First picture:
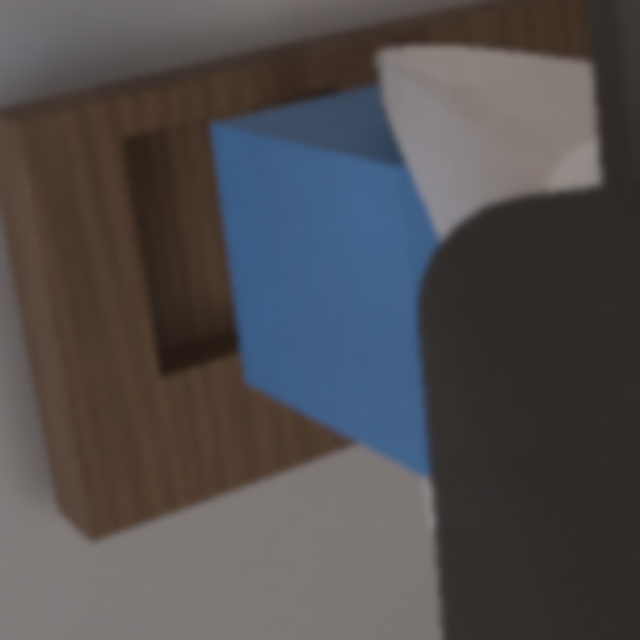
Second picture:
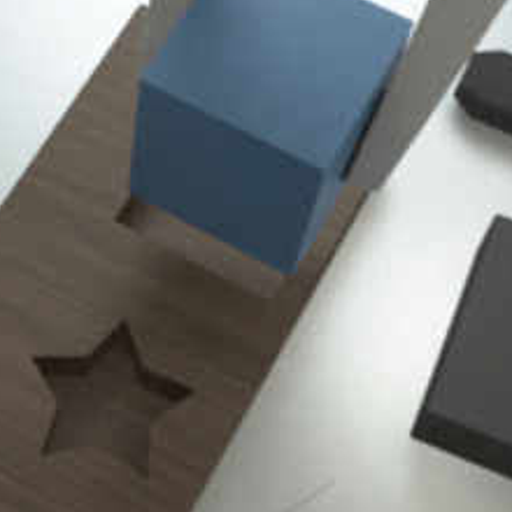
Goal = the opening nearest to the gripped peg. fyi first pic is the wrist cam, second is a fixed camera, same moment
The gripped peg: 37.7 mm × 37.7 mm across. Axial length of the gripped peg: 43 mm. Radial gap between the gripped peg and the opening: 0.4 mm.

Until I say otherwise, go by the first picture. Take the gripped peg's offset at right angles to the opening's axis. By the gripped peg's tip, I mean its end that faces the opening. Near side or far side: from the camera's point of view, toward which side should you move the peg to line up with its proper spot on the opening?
Near side
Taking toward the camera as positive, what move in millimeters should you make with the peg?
1.3 mm
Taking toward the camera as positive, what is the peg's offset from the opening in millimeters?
-1.3 mm
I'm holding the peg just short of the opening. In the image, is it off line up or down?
up
